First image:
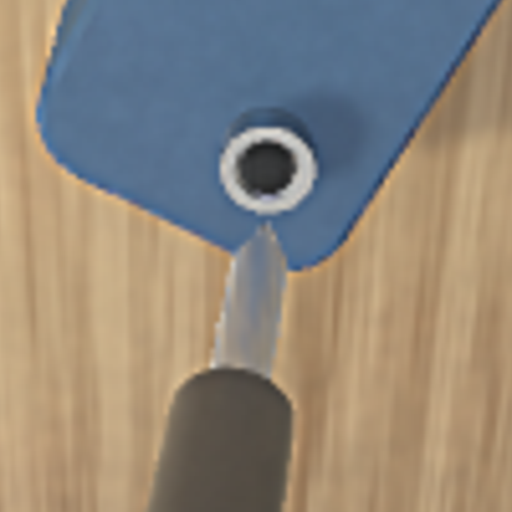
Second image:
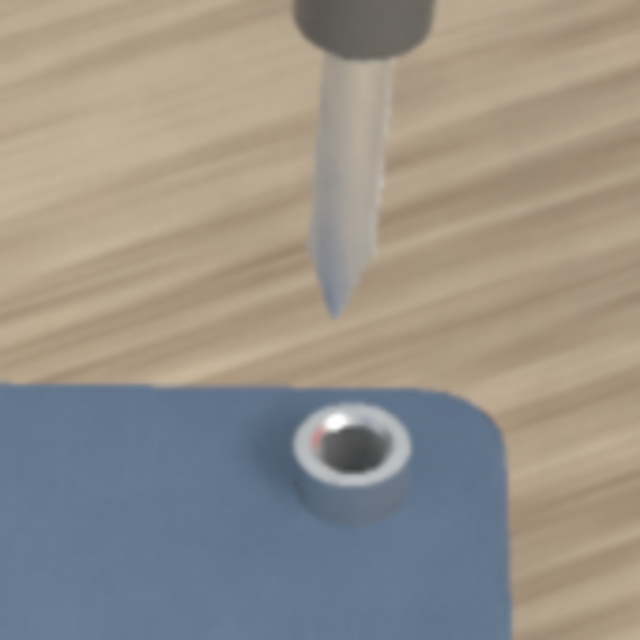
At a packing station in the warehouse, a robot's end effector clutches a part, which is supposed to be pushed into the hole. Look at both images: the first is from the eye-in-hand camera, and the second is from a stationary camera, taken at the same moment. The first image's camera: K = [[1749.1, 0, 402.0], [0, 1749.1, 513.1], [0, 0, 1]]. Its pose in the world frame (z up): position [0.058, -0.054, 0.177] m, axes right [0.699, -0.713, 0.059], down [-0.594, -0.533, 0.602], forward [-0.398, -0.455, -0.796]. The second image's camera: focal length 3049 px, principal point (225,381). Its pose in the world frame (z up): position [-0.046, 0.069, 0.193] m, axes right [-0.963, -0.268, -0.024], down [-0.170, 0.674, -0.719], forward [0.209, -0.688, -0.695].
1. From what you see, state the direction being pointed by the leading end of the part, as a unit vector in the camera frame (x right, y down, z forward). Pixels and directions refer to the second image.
[-0.04, 0.67, 0.74]

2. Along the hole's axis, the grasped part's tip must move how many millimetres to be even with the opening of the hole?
15.6 mm

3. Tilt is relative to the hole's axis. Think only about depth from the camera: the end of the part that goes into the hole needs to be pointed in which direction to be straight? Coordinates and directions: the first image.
Away from the camera

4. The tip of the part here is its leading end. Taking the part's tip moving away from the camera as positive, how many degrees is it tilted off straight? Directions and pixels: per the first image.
-2°

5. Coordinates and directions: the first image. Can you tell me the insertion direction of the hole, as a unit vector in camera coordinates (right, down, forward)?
[-0.06, -0.60, 0.80]

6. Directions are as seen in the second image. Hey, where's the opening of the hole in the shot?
(352,444)

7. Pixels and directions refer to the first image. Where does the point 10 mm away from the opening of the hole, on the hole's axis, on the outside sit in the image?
(267,215)

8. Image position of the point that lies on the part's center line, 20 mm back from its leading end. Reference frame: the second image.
(351,136)

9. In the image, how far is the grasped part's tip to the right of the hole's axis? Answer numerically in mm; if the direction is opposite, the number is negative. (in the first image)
0.0

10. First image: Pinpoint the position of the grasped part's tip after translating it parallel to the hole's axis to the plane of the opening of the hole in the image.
(267,155)

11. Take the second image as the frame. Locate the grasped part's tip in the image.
(334,316)

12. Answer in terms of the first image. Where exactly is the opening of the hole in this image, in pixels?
(267,170)

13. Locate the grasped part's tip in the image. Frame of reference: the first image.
(267,226)

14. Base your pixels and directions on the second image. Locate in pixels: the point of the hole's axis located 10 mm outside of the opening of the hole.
(352,359)

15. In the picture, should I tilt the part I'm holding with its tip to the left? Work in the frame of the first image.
Yes

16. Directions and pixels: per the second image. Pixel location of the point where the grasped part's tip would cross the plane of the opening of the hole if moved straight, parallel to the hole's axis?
(334,451)
